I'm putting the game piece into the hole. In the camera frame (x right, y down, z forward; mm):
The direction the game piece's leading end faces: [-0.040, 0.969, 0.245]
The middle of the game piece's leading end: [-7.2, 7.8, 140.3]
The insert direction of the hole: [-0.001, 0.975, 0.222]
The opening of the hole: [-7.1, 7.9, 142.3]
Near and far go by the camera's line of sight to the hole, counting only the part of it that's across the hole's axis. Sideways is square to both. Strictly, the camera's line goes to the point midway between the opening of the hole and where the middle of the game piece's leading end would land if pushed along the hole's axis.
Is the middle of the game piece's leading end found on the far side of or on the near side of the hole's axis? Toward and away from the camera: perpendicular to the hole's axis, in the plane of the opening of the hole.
near side
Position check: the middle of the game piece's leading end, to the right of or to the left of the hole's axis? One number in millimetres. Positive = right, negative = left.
0
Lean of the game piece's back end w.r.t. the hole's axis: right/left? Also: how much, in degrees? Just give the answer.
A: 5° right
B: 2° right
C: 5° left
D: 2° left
B
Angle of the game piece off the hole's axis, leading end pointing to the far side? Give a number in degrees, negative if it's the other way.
1
